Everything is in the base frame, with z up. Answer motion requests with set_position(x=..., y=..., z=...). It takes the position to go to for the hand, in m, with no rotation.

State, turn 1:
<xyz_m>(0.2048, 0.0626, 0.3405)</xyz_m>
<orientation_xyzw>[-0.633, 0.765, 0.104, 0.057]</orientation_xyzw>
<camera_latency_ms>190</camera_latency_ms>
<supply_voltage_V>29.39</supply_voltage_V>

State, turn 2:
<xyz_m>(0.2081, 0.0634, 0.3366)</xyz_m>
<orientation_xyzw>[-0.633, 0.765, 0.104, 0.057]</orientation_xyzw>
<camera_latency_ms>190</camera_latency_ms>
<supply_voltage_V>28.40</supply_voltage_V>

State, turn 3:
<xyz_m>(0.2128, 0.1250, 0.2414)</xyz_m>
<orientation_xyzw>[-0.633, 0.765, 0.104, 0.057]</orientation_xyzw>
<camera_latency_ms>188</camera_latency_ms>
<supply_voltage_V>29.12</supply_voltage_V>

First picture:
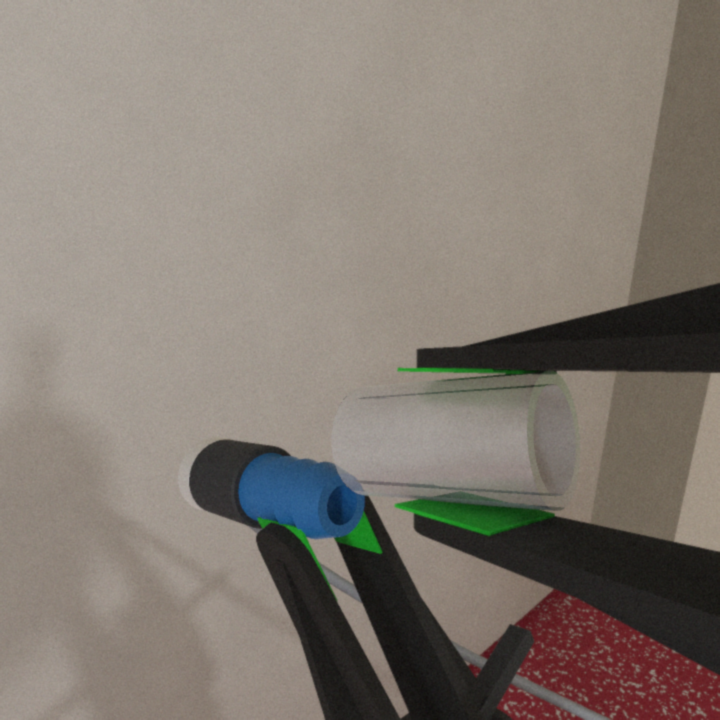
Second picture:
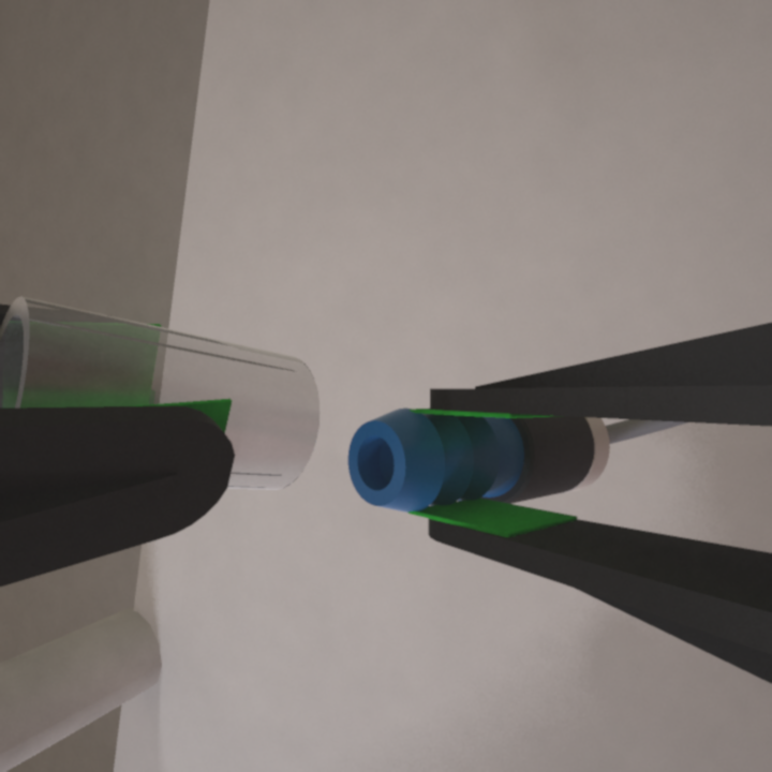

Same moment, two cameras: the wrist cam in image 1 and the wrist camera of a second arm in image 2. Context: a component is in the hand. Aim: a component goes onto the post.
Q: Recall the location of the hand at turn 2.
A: (0.2081, 0.0634, 0.3366)

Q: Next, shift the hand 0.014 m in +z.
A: set_position(x=0.2128, y=0.1250, z=0.2554)
